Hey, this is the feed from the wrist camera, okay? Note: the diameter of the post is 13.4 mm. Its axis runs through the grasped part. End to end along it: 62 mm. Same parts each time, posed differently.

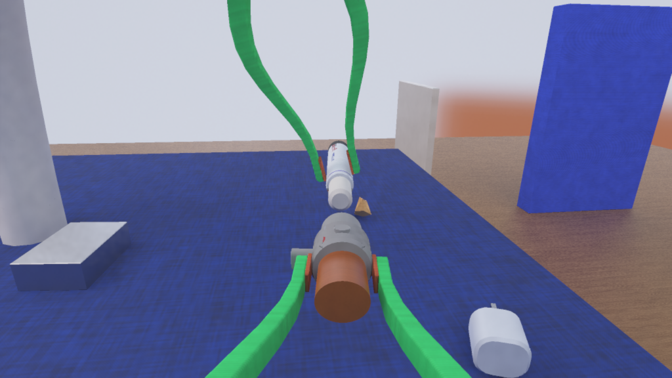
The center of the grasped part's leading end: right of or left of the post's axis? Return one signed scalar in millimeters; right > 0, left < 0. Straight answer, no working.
0.0
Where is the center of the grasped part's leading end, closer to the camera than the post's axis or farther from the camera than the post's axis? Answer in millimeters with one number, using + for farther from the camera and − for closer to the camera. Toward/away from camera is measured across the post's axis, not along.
4.4

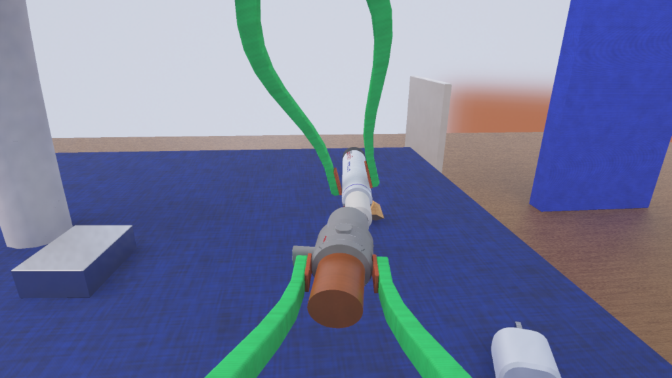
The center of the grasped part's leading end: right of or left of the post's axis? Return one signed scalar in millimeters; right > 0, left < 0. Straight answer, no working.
-5.3
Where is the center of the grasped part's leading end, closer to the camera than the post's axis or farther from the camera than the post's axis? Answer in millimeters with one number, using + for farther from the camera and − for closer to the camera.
-0.6

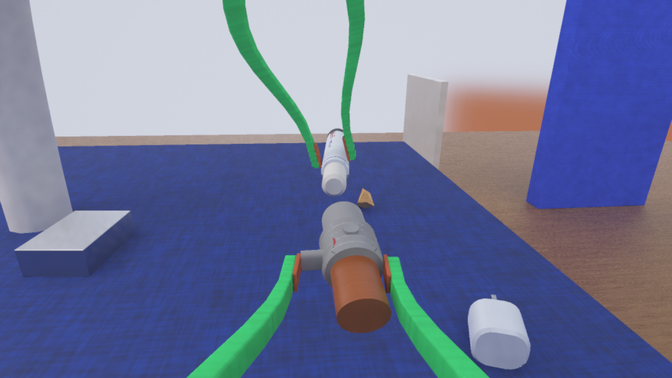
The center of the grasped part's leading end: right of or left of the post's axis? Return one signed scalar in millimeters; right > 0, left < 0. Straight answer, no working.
5.0
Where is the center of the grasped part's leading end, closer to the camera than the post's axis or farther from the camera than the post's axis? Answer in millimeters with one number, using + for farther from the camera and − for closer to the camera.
5.5

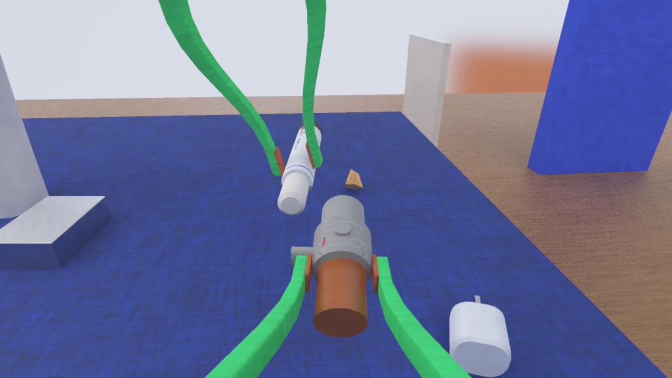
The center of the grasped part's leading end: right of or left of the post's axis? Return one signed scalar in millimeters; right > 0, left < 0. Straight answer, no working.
25.1
